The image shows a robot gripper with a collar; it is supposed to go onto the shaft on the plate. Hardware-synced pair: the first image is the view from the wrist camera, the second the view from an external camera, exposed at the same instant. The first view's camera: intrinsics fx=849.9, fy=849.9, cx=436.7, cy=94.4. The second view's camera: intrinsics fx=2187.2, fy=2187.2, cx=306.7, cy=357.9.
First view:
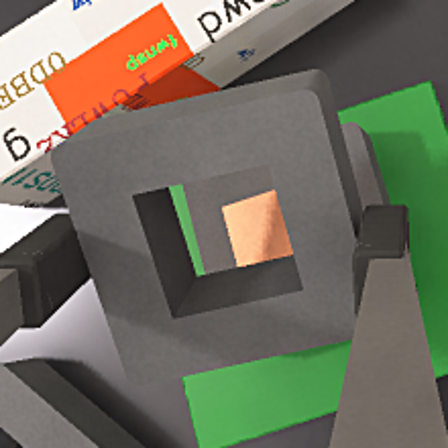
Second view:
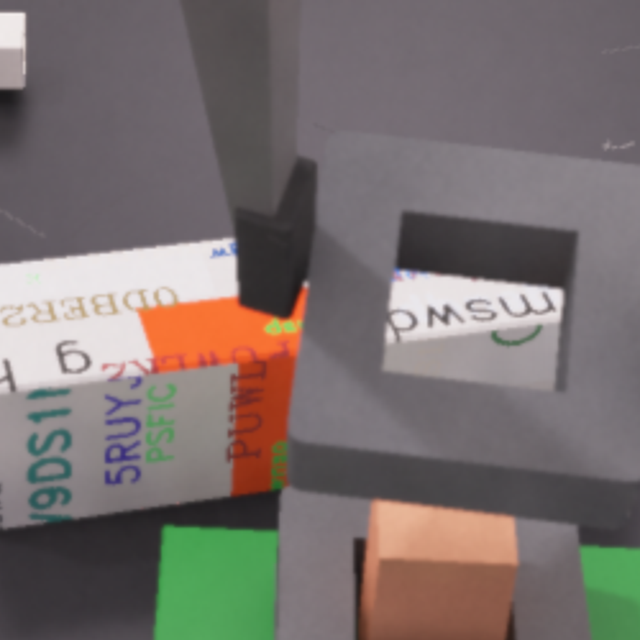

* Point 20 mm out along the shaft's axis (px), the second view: (463, 385)
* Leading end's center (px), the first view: (239, 207)

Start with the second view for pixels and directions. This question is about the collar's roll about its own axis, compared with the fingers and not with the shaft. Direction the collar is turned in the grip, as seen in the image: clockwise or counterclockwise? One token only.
counterclockwise

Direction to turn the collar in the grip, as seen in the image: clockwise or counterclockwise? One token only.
clockwise
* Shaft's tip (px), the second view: (445, 512)
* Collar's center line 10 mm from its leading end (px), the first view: (225, 231)

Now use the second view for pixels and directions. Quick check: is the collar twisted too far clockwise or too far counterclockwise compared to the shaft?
clockwise

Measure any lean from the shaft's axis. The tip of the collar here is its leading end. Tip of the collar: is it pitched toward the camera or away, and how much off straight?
Away, 25.5°

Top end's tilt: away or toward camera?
toward
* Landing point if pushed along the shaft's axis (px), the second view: (451, 492)
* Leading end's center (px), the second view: (470, 356)

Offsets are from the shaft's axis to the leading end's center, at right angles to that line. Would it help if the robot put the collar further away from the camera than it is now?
No
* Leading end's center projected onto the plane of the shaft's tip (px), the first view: (274, 215)
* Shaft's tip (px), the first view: (275, 236)
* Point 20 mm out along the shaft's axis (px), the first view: (242, 231)
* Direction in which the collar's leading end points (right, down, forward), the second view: [-0.02, 0.42, 0.91]
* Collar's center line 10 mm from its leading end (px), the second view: (478, 318)

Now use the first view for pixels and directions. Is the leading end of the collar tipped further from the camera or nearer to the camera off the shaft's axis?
Further

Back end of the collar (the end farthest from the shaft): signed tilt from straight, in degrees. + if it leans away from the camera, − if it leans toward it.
-11.1°
